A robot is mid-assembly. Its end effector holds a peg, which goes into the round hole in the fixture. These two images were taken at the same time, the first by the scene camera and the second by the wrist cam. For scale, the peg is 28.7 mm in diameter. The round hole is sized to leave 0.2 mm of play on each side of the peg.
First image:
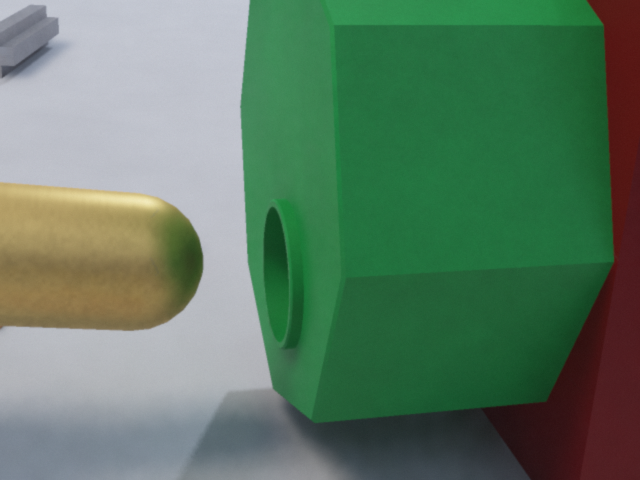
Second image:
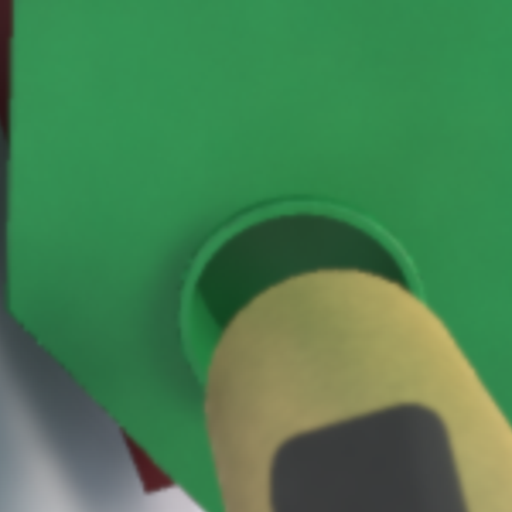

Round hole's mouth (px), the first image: (275, 274)
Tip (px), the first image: (201, 265)
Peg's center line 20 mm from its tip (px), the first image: (105, 260)
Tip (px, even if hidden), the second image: (314, 351)
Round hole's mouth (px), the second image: (301, 320)
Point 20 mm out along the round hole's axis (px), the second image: (305, 388)
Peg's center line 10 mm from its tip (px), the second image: (329, 386)
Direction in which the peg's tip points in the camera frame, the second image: [-0.14, -0.27, 0.95]
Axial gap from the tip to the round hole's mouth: 15.7 mm
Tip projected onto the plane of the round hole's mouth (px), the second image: (310, 300)
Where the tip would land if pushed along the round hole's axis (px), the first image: (273, 261)
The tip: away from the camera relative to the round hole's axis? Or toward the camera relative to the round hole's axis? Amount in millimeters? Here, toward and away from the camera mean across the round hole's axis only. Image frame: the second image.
2.7 mm toward
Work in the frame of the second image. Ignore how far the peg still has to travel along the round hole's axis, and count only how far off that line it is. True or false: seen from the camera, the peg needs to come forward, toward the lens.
False
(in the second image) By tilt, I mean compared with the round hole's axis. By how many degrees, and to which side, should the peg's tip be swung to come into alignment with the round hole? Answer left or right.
8 degrees, right
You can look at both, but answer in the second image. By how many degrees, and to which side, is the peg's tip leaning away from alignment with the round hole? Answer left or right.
8 degrees, left
